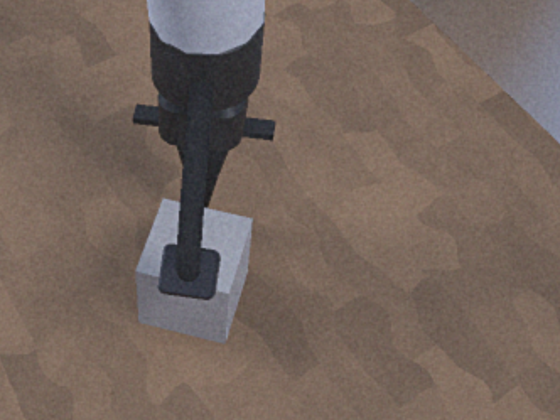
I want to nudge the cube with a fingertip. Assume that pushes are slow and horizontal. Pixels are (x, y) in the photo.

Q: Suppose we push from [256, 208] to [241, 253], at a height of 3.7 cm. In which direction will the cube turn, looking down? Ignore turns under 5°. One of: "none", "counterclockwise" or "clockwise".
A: clockwise
